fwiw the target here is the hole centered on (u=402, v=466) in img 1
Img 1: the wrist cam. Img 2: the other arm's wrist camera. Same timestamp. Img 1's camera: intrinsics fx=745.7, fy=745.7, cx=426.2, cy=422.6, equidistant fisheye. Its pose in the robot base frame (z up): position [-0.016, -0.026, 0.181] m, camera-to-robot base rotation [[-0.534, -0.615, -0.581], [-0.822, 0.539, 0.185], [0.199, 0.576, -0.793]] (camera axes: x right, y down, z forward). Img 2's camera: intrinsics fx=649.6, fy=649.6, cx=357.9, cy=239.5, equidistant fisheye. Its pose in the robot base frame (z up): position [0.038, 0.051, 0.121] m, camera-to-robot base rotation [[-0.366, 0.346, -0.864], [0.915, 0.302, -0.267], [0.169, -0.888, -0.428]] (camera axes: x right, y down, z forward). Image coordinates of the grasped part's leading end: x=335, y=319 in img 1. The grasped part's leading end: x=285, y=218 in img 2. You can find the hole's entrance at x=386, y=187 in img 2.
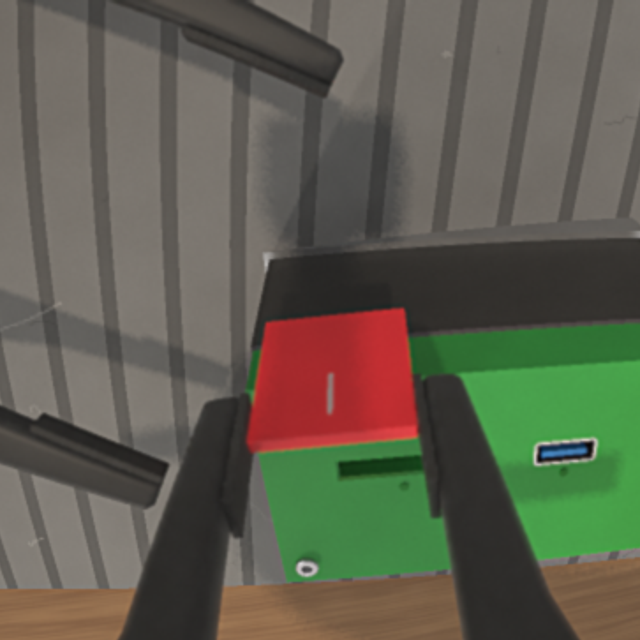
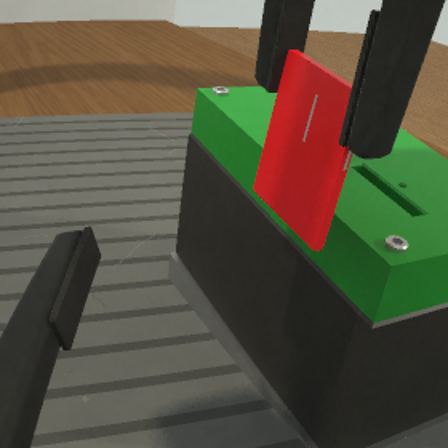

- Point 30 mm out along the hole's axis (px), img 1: x=415, y=575
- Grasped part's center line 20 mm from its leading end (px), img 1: x=333, y=389
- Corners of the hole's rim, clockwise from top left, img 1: x=338, y=463, x=466, y=452, x=466, y=468, x=340, y=478
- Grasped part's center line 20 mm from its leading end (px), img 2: x=310, y=129
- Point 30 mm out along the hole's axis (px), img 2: x=418, y=74
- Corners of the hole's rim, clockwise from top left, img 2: x=350, y=164, x=362, y=163, x=425, y=213, x=413, y=215
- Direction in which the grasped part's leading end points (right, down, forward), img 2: [-0.28, 0.84, 0.47]
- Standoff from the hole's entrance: 2.1 mm
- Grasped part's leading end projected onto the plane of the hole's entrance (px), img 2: x=283, y=227
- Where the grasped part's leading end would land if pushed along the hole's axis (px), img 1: x=335, y=314

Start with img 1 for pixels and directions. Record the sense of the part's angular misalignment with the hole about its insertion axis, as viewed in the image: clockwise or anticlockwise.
anticlockwise

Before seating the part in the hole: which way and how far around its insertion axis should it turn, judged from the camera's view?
clockwise 2°

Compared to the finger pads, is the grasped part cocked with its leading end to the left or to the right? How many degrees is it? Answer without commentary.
Right, 1 degree

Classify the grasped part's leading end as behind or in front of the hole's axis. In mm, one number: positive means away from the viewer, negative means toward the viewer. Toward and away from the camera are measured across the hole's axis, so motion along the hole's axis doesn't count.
-35.4

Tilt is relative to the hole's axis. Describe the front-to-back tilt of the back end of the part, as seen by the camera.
Leaning away from the camera

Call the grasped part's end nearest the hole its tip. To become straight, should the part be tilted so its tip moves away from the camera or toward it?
It should be tilted so its tip moves away from the camera.
